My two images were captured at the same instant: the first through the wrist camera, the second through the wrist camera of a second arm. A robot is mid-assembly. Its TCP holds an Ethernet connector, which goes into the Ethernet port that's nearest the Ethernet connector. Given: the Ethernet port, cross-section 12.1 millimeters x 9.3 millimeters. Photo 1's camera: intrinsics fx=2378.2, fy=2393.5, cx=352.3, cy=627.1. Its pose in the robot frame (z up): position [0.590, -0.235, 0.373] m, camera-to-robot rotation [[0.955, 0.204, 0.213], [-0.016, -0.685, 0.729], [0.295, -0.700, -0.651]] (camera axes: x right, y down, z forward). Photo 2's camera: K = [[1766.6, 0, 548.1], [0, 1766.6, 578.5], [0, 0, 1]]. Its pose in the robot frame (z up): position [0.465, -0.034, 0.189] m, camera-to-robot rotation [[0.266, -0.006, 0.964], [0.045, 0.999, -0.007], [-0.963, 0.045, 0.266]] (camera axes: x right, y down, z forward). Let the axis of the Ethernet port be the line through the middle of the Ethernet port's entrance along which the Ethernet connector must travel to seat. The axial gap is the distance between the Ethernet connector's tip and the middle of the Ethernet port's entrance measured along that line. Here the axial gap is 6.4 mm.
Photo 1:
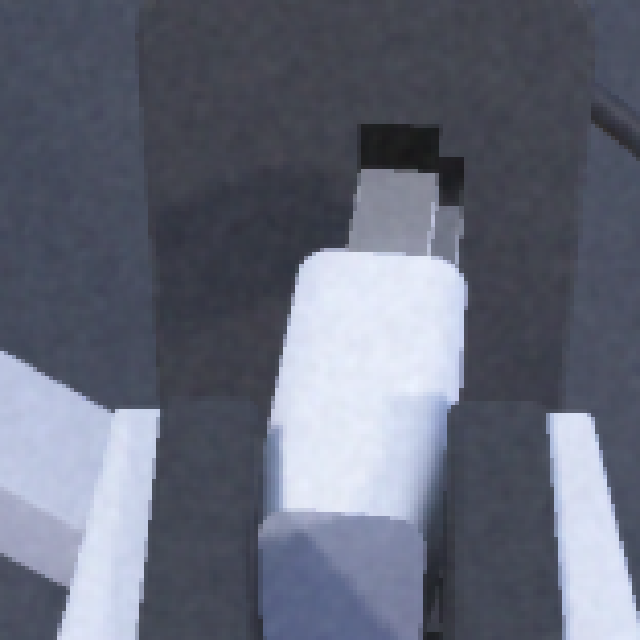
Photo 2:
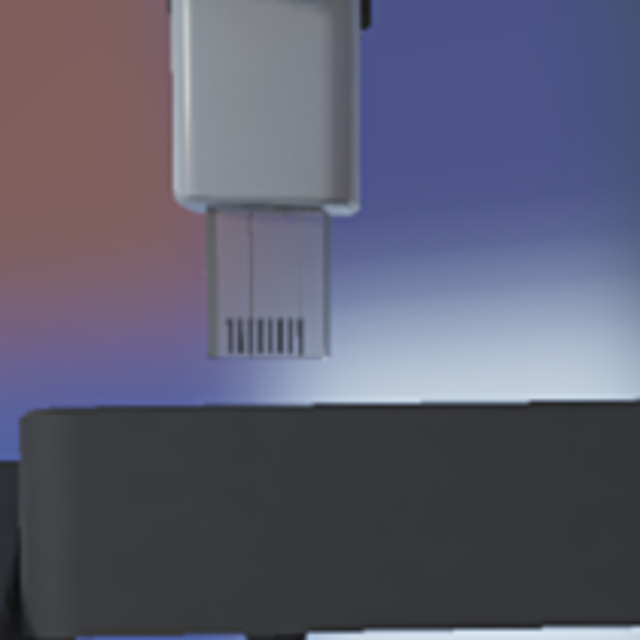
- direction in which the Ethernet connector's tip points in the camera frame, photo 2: [-0.01, 0.99, 0.12]
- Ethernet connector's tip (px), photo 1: (398, 224)
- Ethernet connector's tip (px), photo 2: (270, 359)
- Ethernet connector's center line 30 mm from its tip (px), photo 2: (268, 56)
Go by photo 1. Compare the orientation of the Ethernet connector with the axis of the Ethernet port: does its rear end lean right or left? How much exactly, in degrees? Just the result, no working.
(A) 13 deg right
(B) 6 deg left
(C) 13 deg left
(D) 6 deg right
B
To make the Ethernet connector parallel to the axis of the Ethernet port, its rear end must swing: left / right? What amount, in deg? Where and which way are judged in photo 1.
right, 6 deg
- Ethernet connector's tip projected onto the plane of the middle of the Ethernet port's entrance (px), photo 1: (397, 182)
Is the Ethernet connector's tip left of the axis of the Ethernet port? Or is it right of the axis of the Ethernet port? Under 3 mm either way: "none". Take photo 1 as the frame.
none
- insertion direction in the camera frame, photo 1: [0.01, -0.71, 0.71]
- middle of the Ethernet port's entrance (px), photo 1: (398, 183)
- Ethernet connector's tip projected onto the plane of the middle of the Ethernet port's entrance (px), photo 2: (271, 422)
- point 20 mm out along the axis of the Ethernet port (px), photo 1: (399, 321)
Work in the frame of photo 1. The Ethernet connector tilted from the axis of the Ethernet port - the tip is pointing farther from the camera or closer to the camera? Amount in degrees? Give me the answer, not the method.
closer, 1 deg
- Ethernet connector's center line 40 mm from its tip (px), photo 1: (348, 544)
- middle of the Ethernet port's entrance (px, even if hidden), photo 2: (272, 422)
